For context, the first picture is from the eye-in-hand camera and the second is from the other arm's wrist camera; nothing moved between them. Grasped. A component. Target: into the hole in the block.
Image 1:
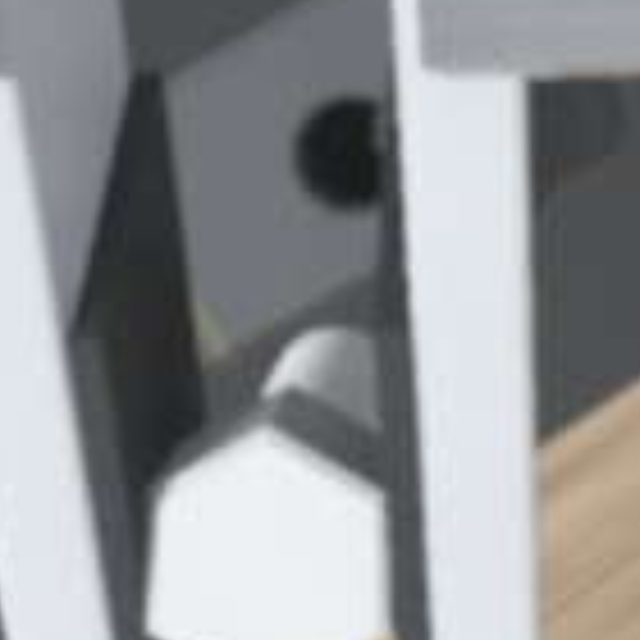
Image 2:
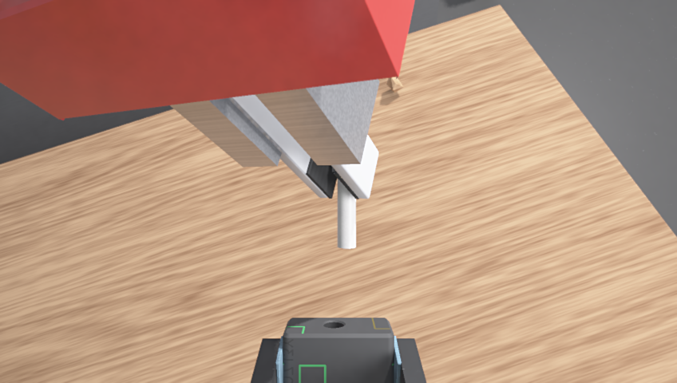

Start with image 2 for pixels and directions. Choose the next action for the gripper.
Shift the component 4.8 mm to the left and 10.4 mm nearer to the camera. Then guide it straight in.
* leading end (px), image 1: [338, 390]
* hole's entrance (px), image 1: [352, 154]
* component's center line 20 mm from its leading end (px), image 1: [308, 465]
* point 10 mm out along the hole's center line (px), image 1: [342, 166]
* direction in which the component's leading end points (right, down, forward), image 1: [0.04, -0.12, 0.99]
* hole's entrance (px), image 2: [333, 324]
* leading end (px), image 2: [346, 247]
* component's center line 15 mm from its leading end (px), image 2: [346, 208]
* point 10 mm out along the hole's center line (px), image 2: [333, 296]
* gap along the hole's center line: 26.5 mm
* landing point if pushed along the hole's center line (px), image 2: [346, 315]
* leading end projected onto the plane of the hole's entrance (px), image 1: [366, 321]
